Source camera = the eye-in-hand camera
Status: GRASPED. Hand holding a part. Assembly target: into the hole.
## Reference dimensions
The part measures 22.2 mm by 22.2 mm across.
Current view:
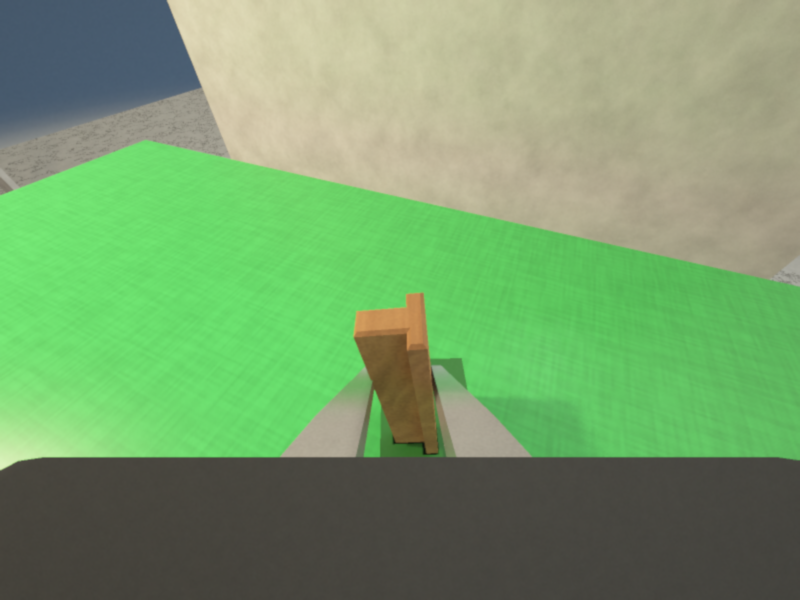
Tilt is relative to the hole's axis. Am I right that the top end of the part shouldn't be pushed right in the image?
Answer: No
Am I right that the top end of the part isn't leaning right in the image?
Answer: Yes
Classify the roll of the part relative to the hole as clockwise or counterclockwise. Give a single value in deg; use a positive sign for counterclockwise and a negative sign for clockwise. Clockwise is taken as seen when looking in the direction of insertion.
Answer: -1.4
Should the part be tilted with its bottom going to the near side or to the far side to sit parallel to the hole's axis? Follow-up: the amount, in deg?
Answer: Near side, 1.1°
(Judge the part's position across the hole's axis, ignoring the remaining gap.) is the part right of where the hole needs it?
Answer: yes
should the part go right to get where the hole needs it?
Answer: no
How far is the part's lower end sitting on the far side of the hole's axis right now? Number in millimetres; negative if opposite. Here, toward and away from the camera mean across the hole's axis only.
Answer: -2.0
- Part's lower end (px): [416, 432]
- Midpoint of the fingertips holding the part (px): [403, 371]
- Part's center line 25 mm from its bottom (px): [412, 415]
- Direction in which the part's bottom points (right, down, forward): [0.12, 0.67, 0.73]
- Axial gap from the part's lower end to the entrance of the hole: 3.6 mm
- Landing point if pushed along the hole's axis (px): [416, 434]
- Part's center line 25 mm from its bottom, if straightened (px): [418, 414]
